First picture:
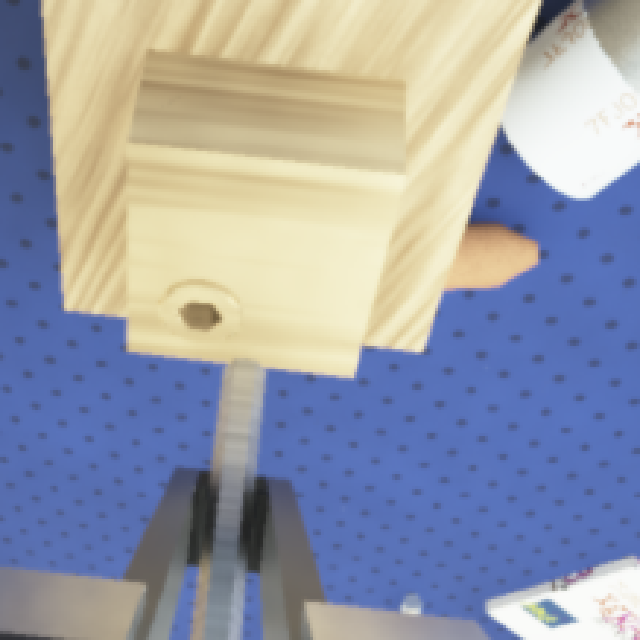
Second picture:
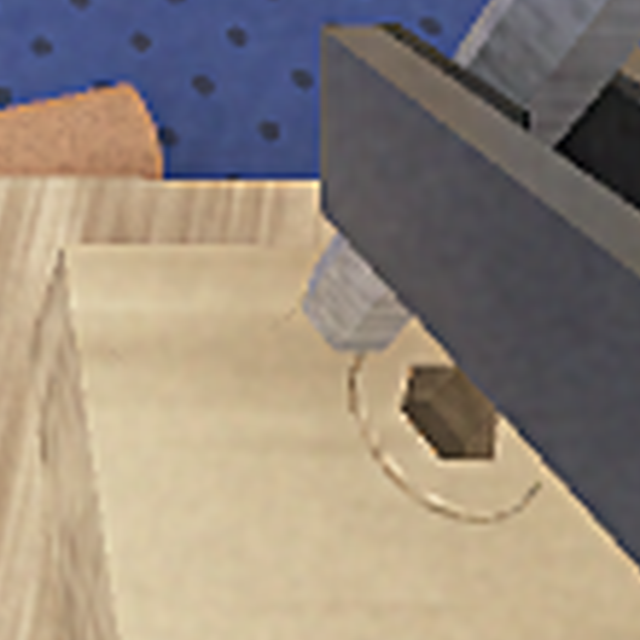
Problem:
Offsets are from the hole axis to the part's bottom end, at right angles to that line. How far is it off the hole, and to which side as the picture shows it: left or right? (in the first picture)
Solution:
9.1 mm to the right

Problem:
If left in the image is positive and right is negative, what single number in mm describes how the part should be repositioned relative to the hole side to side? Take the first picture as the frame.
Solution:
+9.1 mm

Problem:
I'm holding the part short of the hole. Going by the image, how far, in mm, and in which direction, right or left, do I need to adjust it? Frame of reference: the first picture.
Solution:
9.1 mm, left

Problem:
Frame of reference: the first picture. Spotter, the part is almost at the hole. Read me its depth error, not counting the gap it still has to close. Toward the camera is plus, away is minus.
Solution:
-5.0 mm
